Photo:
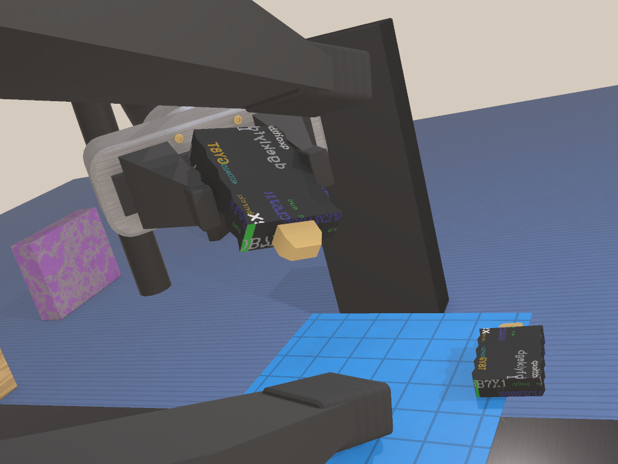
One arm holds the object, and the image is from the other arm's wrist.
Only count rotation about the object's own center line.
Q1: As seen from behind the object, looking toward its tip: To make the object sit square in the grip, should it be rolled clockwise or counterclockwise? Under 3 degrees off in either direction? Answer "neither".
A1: clockwise
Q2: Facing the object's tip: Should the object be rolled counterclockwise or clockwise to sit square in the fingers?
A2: counterclockwise
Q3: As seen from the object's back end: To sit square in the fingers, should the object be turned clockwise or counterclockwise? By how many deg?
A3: clockwise, 18 degrees
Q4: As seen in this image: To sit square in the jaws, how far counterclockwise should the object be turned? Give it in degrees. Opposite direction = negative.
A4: 18
